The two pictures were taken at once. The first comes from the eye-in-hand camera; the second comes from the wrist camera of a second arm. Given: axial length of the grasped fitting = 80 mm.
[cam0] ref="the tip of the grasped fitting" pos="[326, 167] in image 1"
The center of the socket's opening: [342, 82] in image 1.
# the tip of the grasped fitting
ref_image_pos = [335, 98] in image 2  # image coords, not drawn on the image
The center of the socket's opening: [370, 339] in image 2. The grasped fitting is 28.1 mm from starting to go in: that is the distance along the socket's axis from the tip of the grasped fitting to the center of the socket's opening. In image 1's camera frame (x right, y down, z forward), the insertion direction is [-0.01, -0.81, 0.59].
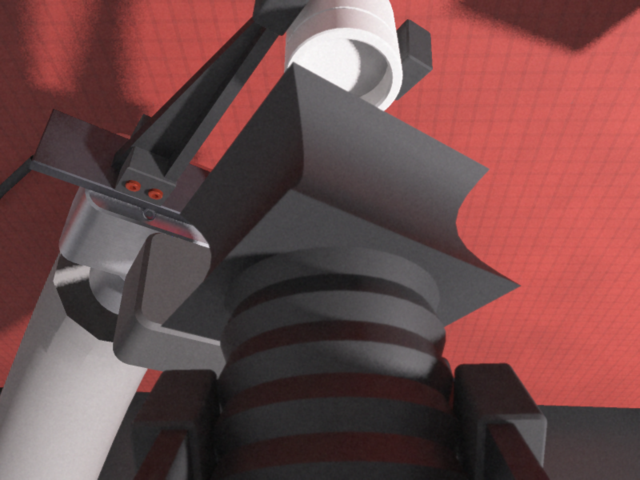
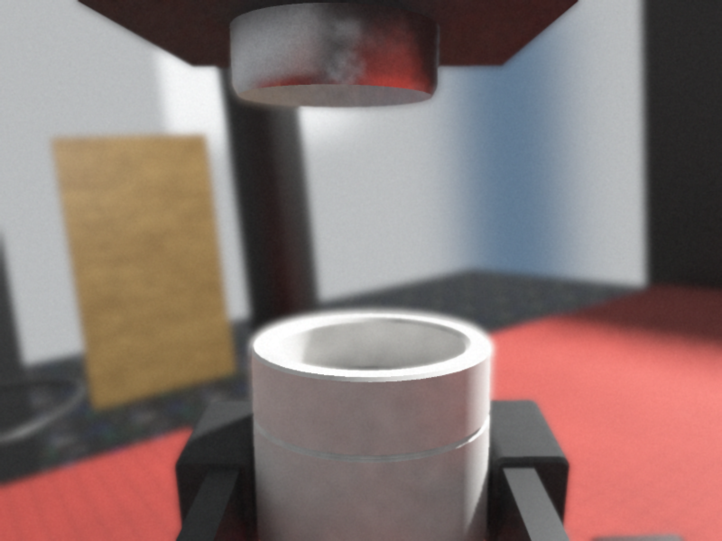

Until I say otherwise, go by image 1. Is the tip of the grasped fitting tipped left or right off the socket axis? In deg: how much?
left, 1°
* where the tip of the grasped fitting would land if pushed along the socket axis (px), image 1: [325, 82]
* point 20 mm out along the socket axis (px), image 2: [369, 172]
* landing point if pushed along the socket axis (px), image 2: [339, 344]
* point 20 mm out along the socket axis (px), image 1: [345, 140]
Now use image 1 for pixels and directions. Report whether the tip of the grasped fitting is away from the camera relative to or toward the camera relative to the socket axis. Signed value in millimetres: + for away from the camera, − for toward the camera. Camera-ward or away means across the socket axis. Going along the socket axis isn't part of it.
-0.2
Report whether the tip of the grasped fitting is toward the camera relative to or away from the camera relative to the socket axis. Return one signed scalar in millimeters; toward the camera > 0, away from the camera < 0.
+0.2
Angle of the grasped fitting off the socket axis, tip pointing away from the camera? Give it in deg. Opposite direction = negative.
0
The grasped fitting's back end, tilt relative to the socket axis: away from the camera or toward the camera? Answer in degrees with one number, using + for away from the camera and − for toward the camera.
0
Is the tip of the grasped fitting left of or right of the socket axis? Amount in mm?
left, 4.3 mm
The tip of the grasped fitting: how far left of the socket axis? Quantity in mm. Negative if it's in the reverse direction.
+4.3
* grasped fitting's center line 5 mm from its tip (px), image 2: [335, 50]
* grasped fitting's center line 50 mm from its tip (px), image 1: [334, 399]
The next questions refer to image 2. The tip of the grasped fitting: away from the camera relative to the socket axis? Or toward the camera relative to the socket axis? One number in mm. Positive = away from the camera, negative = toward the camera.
-2.3
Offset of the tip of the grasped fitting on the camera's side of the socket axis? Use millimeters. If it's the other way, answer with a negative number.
+2.3
